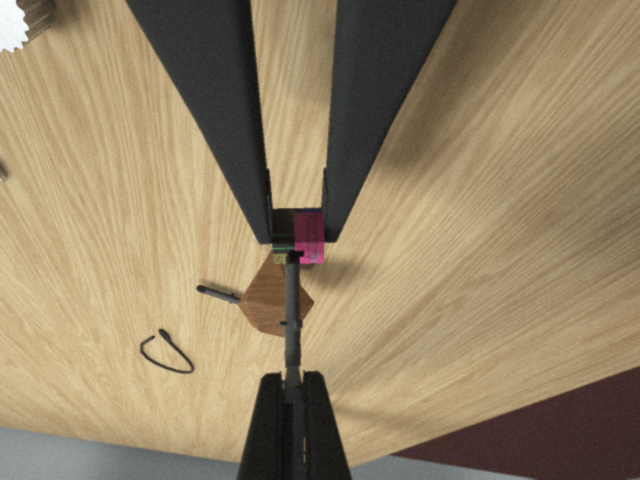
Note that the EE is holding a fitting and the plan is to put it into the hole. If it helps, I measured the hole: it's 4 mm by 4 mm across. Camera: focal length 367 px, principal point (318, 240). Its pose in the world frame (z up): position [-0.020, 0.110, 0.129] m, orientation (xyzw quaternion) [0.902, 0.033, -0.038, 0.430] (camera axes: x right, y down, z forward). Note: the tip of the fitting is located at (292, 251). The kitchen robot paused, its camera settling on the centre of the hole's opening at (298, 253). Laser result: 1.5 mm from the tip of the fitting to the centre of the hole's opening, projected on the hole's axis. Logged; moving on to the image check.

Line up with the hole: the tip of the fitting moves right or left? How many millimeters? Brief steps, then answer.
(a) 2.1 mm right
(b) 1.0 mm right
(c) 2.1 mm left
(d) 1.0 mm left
Tip at (292, 251), hole at (298, 253)
Gap along the axis ≈ 1.5 mm
Pushed straight in, it lands at (292, 247)
Its miss has a component of 6.0 px left
Scale that way ≈ 2.88 px/mm
Offset = 6.0 / 2.88 = 2.1 mm
=> a

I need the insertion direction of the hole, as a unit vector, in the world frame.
[-0.16, 0.04, -0.99]

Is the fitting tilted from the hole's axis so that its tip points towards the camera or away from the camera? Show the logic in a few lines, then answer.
If it were straight, the fitting would be seen about 55° from end-on
It's seen about 64° from end-on
Its rear end leans 64 - 55 = 9° away from the camera, so its tip points towards the camera
=> Towards

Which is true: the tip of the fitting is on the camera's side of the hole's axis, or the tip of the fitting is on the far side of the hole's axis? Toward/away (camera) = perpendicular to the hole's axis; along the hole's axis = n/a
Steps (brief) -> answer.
Tip at (292, 251), hole at (298, 253)
Gap along the axis ≈ 1.5 mm
Pushed straight in, it lands at (292, 247)
Its miss has a component of 6.4 px towards the camera
Scale that way ≈ 1.66 px/mm
Offset = 6.4 / 1.66 = 3.9 mm
=> Camera's side

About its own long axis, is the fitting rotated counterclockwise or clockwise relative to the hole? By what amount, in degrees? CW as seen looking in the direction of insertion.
Unclear from this view: probably between 32° clockwise and 7° counterclockwise. A closer look or another angle would help.

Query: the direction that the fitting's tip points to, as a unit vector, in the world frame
[-0.14, 0.20, -0.97]

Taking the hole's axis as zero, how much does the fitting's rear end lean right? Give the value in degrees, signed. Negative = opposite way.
-1

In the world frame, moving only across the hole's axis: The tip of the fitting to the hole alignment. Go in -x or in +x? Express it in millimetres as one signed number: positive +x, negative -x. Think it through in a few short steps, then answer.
Move right ≈ 2.1 mm, along [0.99, -0.01, -0.16]
Move away from the camera ≈ 3.8 mm, along [-0.01, -1.00, -0.04]
x: 2.1 × 0.99 + 3.8 × -0.01 = 2.0 mm
=> 2.0

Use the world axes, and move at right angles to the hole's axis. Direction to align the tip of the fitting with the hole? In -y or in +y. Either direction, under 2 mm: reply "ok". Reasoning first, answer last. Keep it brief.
Move right ≈ 2.1 mm, along [0.99, -0.01, -0.16]
Move away from the camera ≈ 3.8 mm, along [-0.01, -1.00, -0.04]
y: 2.1 × -0.01 + 3.8 × -1.0 = -3.8 mm
=> -y
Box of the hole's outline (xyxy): [292, 250, 304, 257]
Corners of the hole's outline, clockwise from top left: (292, 250), (304, 250), (304, 256), (293, 257)
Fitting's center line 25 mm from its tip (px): (292, 323)
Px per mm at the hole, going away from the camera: 1.6
